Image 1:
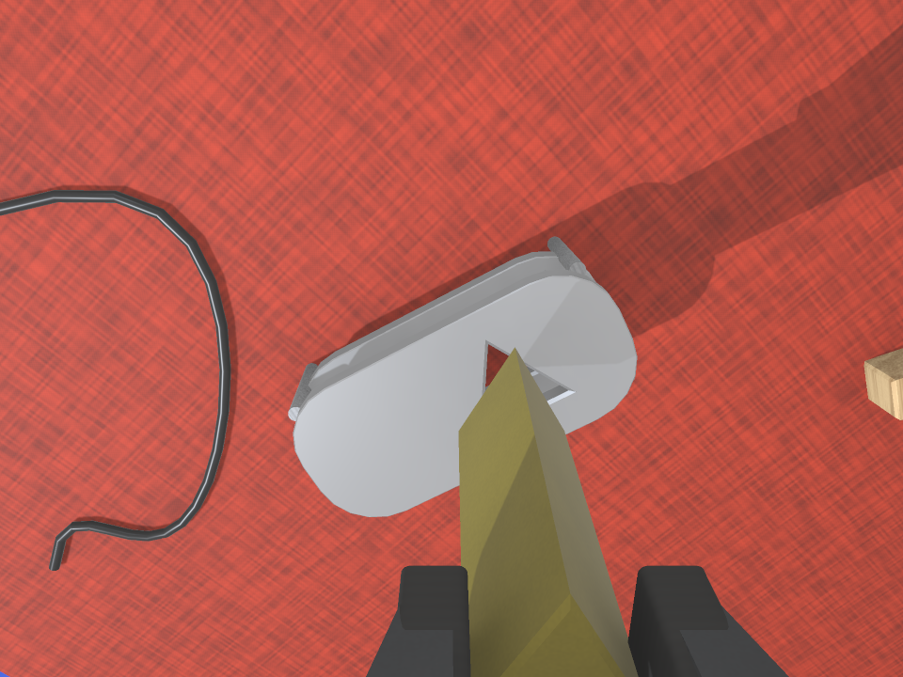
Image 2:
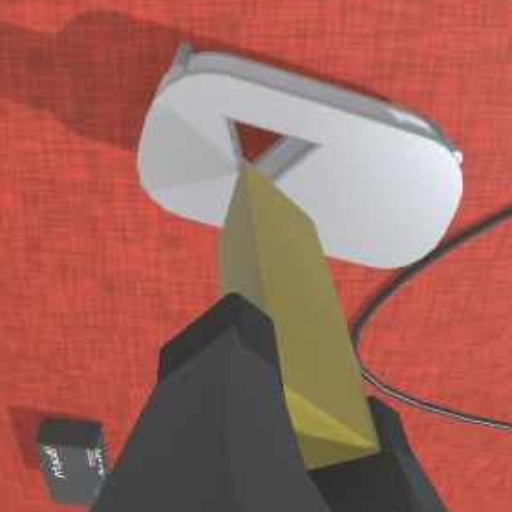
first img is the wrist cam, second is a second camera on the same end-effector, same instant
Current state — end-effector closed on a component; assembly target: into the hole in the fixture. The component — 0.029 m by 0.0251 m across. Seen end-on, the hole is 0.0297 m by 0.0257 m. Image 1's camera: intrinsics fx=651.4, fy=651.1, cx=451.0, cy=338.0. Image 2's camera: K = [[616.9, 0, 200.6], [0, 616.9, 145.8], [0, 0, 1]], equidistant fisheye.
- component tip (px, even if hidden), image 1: (512, 402)
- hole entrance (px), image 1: (513, 391)
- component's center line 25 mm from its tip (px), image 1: (521, 453)
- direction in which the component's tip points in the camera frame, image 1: [0.00, -0.39, 0.92]
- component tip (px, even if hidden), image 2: (258, 207)
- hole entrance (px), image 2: (263, 157)
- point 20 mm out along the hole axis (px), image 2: (266, 185)
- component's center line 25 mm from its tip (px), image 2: (266, 254)
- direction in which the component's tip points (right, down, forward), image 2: [0.00, -0.39, 0.92]
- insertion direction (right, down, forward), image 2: [0.06, -0.37, 0.93]
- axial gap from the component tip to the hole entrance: 20 mm
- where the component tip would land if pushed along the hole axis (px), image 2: (256, 177)
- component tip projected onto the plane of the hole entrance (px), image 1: (503, 371)

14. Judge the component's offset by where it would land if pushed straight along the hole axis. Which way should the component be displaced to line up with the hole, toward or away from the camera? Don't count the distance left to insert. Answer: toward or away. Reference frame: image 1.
away

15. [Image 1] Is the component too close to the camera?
Yes.

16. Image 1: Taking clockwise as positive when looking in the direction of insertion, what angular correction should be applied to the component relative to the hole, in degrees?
-27.8°

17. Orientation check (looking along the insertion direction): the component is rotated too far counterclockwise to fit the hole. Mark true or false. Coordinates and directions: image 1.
False

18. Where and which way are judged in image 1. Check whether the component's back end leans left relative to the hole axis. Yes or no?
yes

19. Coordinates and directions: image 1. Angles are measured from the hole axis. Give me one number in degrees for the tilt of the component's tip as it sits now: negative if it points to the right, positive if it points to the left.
-3.2°

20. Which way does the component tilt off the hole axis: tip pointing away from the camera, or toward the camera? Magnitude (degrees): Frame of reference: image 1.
0.6° toward

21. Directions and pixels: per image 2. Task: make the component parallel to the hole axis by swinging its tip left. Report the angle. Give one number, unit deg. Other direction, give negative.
-3.0

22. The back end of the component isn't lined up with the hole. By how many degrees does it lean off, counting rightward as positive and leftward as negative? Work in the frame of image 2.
+3.0°

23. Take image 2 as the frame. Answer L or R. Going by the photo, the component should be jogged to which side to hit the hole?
R

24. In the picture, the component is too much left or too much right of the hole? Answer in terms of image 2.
Too much left
